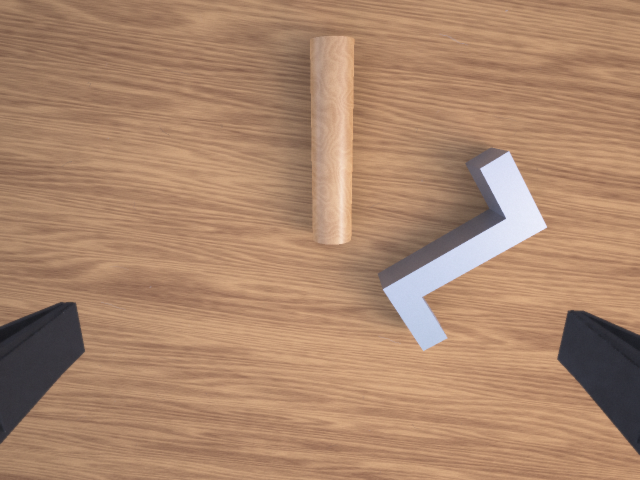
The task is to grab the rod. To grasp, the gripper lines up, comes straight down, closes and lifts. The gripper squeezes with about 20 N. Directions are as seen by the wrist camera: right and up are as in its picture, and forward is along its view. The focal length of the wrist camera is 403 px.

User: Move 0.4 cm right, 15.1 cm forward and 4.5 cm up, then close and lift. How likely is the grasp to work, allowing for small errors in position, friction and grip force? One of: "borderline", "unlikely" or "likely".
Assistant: borderline

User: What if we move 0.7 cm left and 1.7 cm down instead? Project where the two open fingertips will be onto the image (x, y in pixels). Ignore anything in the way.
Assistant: (50, 402) and (531, 410)

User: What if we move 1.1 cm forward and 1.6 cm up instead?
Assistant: (107, 255) and (535, 262)
